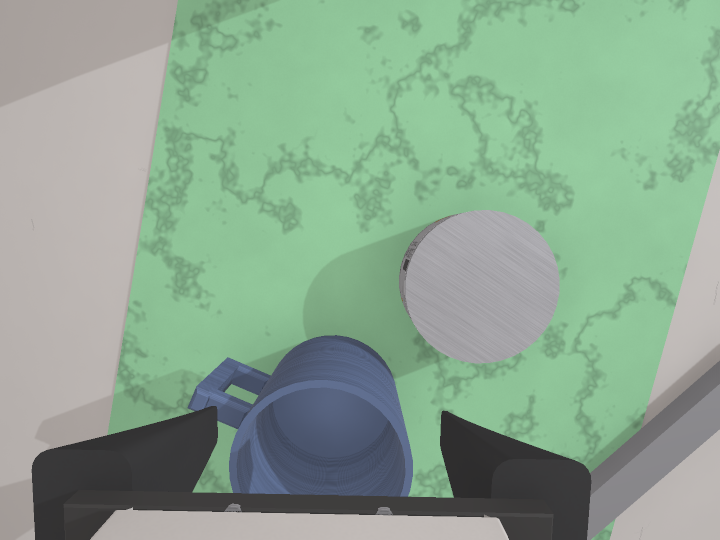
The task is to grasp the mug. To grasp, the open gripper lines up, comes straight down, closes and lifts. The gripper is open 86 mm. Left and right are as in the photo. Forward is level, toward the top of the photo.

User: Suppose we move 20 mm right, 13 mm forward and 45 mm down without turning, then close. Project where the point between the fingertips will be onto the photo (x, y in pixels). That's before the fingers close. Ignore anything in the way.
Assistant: (376, 358)

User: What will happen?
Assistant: A finger hits the mug on the way in.
